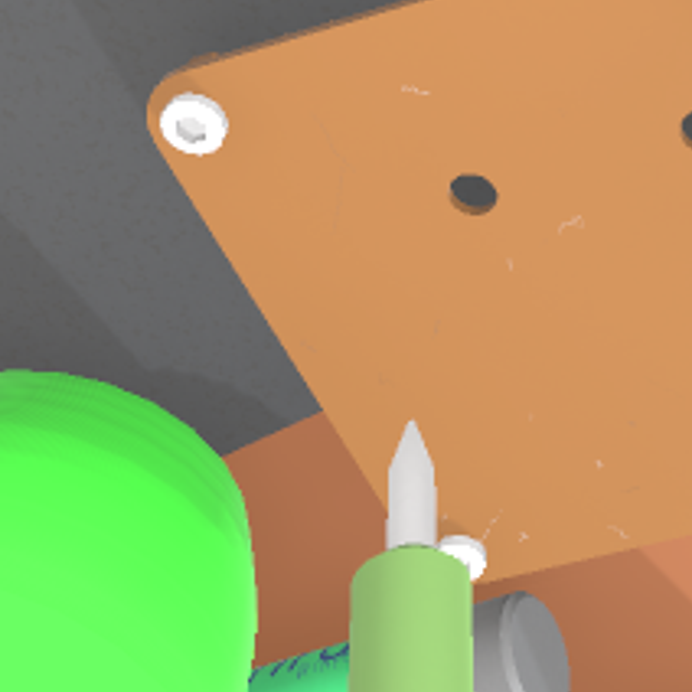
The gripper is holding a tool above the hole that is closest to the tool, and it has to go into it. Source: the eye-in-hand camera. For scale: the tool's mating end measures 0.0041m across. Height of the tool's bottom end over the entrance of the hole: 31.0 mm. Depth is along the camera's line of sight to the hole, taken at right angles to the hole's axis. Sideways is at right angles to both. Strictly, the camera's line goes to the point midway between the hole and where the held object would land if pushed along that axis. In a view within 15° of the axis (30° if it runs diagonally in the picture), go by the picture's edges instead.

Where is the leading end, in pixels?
[411, 422]

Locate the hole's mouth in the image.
[472, 194]

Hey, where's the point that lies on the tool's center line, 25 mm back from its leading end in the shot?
[411, 647]

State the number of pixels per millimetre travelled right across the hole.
9.6

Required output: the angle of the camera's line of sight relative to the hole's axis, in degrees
35 degrees

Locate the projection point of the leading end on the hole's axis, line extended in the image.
[413, 381]

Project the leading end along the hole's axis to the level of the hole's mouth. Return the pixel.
[469, 232]

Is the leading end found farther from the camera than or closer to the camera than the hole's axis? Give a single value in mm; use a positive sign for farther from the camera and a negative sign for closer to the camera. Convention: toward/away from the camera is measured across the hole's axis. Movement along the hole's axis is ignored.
4.9

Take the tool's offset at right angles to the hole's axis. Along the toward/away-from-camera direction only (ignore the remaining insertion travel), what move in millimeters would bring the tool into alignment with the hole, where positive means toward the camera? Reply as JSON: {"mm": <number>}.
{"mm": 4.9}

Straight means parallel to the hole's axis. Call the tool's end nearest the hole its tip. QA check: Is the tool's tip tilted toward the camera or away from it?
The tip is tilted 4° toward the camera.

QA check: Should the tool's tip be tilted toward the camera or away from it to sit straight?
The tip should be tilted 4° away from the camera.

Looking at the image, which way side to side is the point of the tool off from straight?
Left

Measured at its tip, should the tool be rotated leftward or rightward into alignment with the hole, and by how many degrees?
Rightward, 12°
